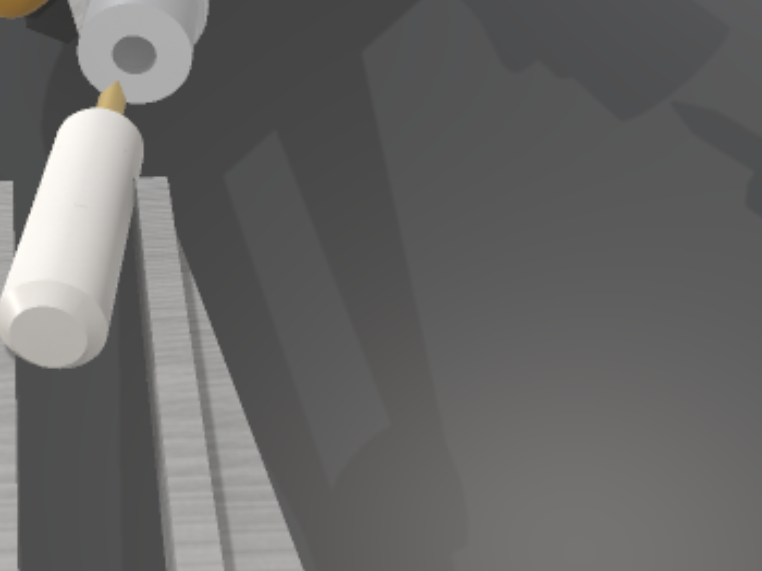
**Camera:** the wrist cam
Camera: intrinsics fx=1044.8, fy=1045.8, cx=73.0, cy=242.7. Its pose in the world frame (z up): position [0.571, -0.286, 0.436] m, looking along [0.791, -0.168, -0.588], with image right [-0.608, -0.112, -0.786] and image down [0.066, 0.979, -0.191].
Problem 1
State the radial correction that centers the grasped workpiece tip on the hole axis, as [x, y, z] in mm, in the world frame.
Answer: [-2.9, -1.5, -0.2]
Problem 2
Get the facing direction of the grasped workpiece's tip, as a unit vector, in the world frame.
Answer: [0.51, -0.71, -0.49]
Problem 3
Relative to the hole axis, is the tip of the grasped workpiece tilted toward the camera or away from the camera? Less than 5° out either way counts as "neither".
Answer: Away
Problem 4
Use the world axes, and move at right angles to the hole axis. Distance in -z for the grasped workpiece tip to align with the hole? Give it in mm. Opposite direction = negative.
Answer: 0.2
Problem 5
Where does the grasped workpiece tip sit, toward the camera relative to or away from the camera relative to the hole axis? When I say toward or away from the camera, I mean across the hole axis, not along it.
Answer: Away
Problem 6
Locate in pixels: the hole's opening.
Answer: x=134, y=55
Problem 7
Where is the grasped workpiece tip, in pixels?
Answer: x=117, y=82
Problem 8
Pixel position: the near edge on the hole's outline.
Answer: x=138, y=36
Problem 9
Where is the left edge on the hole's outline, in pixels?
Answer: x=112, y=50
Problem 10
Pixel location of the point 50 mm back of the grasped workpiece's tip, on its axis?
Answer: x=66, y=270
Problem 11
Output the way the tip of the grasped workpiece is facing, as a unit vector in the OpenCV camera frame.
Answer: [0.15, -0.57, 0.81]
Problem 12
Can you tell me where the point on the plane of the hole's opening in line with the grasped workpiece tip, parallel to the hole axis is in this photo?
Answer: x=120, y=67
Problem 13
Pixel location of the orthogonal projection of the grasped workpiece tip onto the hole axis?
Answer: x=131, y=70
